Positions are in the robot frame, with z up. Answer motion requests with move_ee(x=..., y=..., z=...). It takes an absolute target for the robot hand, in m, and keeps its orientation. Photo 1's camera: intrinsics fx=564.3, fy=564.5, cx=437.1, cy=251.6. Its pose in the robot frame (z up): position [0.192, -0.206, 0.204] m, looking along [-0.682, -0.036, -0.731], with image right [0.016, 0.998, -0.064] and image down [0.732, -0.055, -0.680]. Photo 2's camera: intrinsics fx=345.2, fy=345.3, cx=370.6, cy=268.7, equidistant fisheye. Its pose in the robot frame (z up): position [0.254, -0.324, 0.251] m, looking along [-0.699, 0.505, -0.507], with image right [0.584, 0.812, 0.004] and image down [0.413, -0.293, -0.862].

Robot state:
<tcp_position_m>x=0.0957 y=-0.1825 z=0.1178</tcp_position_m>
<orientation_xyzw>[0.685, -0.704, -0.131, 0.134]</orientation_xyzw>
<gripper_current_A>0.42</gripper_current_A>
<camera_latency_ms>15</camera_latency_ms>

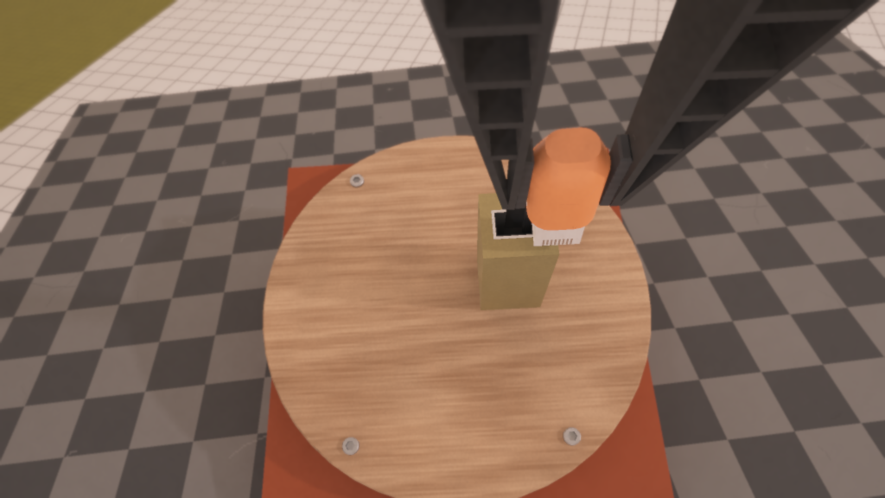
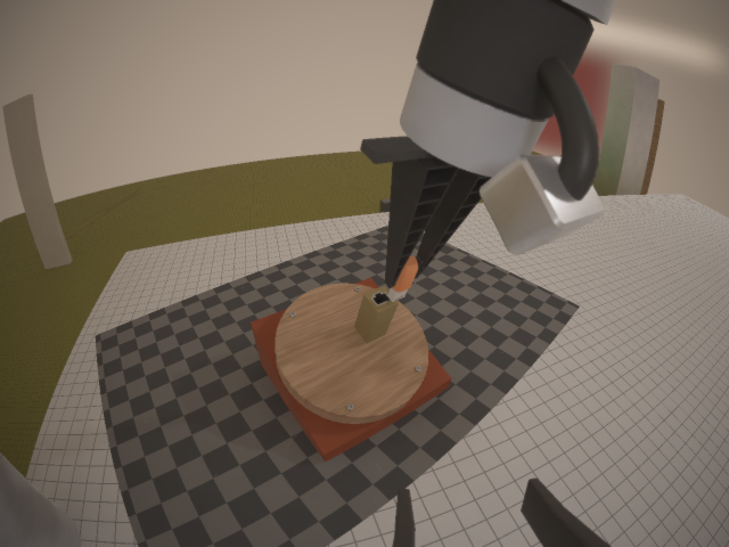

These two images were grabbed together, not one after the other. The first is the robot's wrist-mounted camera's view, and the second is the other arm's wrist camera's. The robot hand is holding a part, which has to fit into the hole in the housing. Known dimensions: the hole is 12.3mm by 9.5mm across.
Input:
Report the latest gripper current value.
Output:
0.42 A
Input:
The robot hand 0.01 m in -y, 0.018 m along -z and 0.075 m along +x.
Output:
move_ee(x=0.1707, y=-0.1925, z=0.0998)
